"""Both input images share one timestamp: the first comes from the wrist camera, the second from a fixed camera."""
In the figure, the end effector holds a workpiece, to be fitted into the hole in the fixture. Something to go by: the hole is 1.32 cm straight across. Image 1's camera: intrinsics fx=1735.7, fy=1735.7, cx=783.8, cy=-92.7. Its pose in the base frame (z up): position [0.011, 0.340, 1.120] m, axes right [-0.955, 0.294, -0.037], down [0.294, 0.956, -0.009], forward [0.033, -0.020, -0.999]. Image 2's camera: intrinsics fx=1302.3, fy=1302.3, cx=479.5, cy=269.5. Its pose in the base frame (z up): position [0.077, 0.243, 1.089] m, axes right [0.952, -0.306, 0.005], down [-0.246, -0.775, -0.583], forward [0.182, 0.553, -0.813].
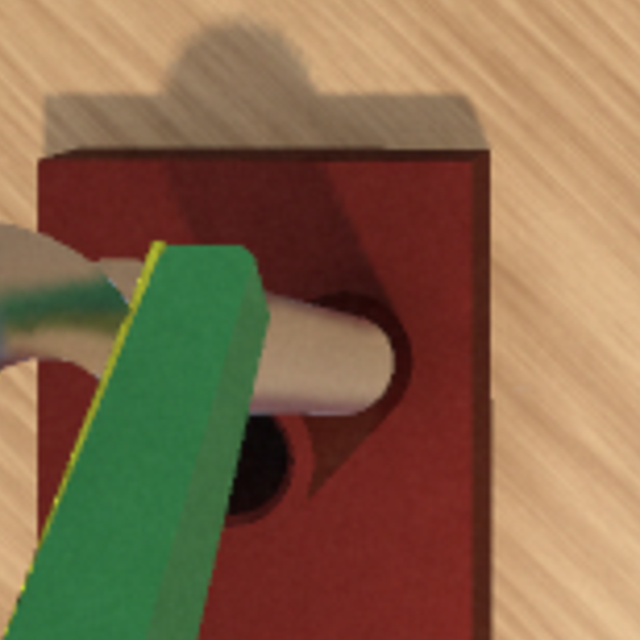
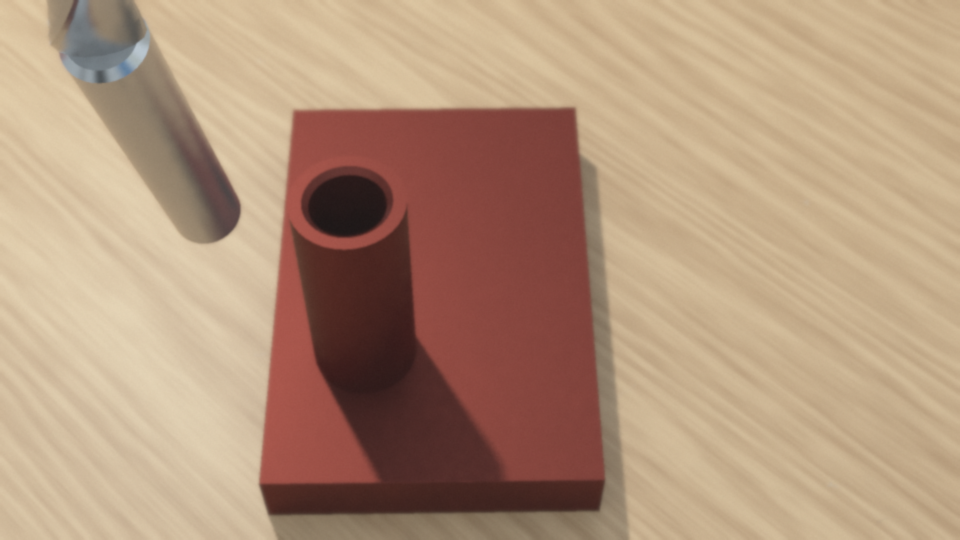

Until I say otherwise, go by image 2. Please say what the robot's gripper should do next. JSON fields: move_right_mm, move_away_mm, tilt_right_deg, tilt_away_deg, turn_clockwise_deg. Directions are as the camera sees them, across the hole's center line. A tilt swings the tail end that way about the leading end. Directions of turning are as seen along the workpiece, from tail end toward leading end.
{"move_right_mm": 21.6, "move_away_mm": 11.0, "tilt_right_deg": 6, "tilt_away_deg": 15, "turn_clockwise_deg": 0}
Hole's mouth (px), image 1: (229, 461)
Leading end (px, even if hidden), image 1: (346, 365)
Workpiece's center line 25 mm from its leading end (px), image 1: (282, 355)
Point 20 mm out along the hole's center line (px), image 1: (161, 519)
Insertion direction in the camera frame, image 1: [0.04, 0.01, 1.00]
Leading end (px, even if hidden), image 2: (208, 214)
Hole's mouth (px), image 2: (347, 201)
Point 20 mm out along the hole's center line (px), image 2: (336, 119)
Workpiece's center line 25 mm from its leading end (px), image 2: (165, 143)
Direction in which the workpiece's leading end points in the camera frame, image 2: [0.03, 0.33, 0.94]
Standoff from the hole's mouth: 1.6 cm
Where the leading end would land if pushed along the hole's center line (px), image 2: (225, 277)
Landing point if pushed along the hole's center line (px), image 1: (387, 329)

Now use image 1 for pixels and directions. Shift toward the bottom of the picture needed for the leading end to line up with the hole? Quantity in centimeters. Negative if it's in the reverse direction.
1.5

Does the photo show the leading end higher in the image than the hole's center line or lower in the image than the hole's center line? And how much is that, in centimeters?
Higher, 1.5 cm

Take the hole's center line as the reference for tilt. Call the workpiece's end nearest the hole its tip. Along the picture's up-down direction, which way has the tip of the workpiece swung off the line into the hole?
Downward

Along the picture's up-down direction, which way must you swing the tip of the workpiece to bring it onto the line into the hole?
Upward

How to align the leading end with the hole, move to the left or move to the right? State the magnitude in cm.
Left, 1.9 cm

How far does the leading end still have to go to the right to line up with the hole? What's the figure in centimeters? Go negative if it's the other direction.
-1.9
